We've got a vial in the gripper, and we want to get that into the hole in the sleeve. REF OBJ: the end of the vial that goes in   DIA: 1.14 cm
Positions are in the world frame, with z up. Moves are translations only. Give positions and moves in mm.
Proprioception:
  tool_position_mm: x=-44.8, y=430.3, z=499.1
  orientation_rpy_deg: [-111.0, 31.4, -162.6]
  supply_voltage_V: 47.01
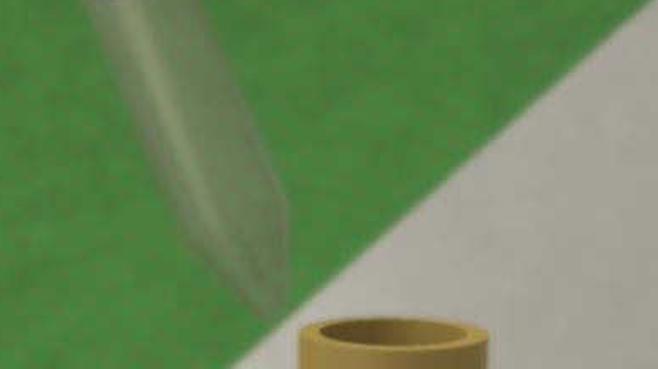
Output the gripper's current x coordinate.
-44.8 mm
